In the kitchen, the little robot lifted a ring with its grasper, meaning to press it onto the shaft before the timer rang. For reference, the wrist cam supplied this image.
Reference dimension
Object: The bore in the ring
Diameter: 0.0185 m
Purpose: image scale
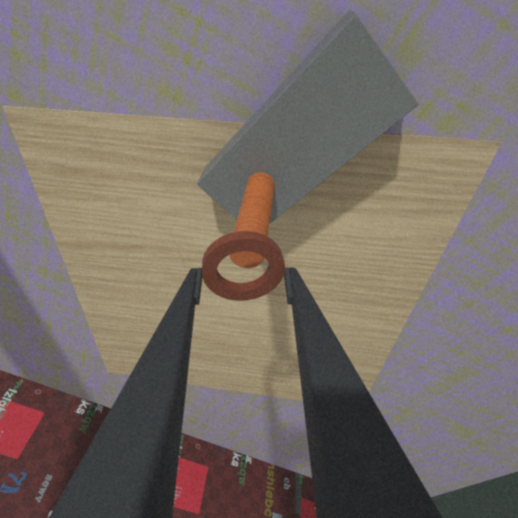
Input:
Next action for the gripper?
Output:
Swing the ring's back end 12° left, pivoting on its leading end. Move the ring 4 mm to the far side. Then guide it straight on.

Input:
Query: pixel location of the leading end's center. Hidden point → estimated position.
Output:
[242, 263]

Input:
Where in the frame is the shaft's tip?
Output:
[246, 255]

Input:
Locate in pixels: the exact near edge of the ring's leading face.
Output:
[249, 230]

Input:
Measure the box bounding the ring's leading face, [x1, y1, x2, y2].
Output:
[201, 230, 282, 292]

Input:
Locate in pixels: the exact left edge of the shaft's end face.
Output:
[231, 252]

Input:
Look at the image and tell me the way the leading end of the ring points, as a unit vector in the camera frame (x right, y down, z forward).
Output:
[-0.06, -0.69, 0.72]

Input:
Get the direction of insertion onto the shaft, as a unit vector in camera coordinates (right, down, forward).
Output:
[0.15, -0.66, 0.74]

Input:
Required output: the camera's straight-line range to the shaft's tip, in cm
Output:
13.2 cm

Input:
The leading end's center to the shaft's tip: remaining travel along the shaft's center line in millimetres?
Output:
10 mm

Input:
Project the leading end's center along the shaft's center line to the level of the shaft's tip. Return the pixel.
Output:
[246, 247]

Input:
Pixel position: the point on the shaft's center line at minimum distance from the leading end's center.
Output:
[243, 272]
